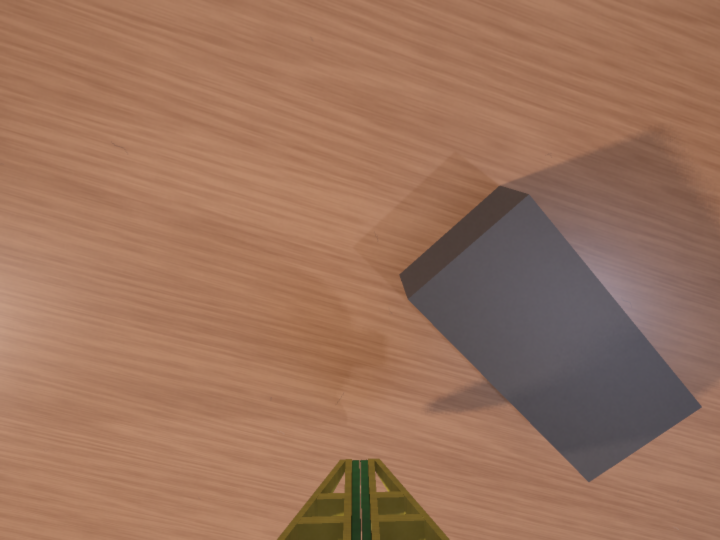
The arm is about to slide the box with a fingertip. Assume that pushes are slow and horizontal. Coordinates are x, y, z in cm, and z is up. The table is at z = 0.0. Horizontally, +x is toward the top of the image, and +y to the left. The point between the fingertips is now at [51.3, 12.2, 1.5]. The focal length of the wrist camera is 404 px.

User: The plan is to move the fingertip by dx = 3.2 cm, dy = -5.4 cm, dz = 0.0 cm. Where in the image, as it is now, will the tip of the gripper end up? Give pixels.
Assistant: [542, 375]

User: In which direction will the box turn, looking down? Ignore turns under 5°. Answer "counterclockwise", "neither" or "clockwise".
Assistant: counterclockwise
